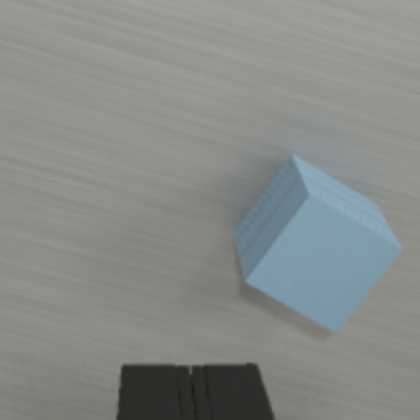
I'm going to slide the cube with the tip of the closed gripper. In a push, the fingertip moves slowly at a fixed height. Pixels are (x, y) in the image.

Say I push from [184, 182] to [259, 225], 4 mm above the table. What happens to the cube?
It slides, and turns counterclockwise by about 20° (seen from above).

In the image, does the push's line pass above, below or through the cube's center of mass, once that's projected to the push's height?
Below it

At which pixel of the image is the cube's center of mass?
[313, 240]

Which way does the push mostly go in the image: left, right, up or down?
right
